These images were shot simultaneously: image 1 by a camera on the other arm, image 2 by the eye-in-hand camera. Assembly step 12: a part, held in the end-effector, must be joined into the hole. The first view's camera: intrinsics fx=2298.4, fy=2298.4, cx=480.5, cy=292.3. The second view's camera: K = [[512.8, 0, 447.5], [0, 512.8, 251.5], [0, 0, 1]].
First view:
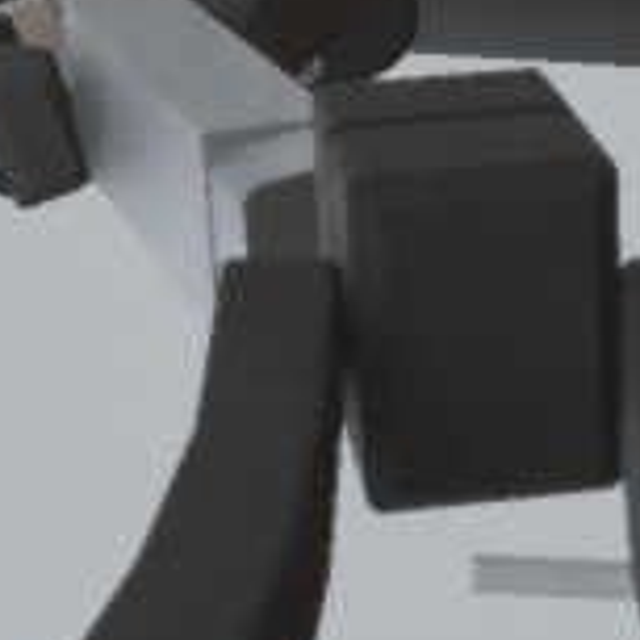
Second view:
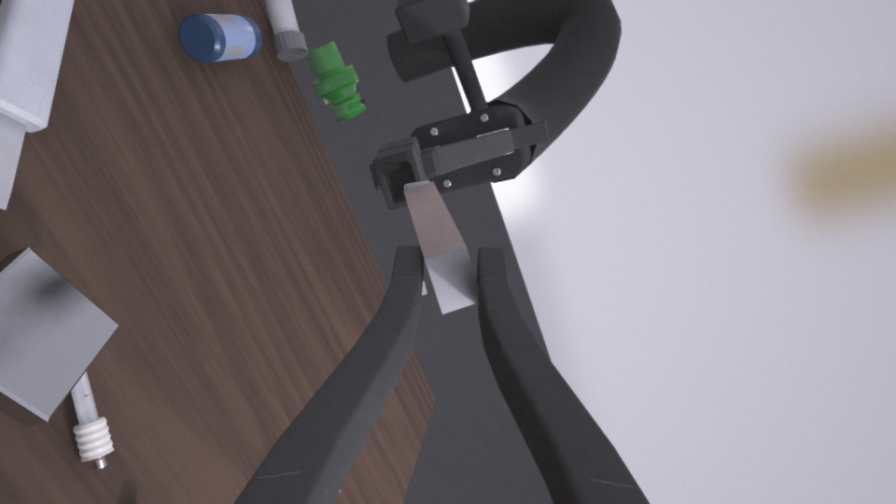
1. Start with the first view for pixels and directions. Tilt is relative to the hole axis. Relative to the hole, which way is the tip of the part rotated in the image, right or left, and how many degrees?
Right, 10.5 degrees

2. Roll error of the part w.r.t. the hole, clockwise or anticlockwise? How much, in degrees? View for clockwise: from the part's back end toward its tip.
Anticlockwise, 0.4 degrees

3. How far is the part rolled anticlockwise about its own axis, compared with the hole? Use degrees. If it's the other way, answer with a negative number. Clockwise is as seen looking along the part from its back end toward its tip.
0.4

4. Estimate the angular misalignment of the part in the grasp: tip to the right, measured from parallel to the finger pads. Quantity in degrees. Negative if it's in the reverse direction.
10.5

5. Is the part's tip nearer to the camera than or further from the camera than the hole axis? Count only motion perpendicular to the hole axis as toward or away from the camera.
Further

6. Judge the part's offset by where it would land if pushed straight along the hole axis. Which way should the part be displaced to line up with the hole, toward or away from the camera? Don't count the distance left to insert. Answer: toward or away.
toward

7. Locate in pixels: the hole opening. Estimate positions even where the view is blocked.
(436,226)

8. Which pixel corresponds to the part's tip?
(311,261)

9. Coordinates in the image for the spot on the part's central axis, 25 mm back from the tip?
(227,176)

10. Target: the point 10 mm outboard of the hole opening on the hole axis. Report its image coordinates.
(416,185)

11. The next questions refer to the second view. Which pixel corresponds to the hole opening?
(400,181)

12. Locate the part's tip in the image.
(421,199)

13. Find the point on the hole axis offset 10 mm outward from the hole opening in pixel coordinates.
(397,189)

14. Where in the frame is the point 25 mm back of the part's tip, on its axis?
(431,223)

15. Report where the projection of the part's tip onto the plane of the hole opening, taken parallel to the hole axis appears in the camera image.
(423,189)

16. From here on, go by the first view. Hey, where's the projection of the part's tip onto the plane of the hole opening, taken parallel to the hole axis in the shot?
(326,312)
